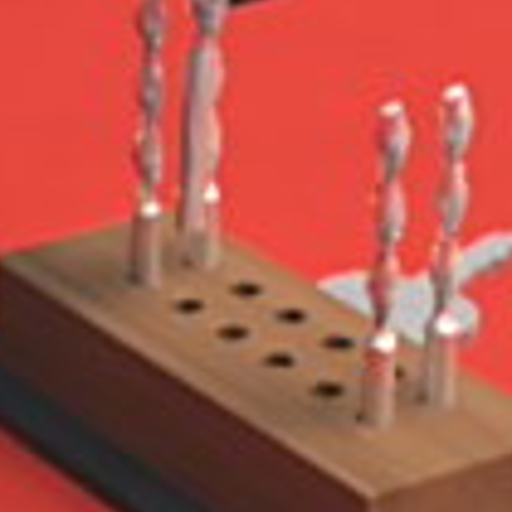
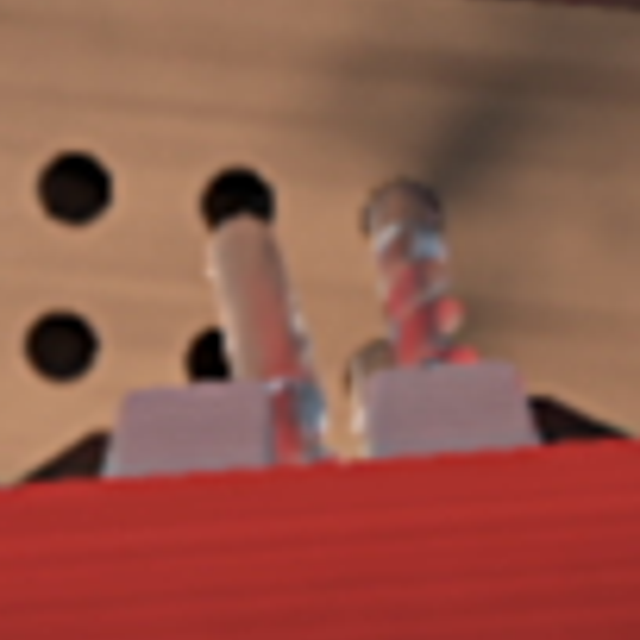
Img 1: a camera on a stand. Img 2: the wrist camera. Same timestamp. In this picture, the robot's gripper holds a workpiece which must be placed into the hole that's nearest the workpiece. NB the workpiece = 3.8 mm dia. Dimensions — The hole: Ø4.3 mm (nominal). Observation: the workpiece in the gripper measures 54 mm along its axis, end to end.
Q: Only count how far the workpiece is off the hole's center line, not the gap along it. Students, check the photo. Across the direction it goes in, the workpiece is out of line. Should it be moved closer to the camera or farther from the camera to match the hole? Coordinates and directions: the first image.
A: Closer

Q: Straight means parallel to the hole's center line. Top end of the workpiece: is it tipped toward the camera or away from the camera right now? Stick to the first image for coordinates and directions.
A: away

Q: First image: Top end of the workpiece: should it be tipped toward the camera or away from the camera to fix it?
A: toward

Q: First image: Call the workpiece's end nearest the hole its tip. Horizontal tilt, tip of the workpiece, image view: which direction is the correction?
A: Right

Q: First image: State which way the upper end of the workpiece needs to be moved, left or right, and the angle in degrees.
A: Left, 1.6 degrees

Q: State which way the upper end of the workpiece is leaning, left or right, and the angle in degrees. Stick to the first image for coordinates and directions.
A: Right, 1.6 degrees
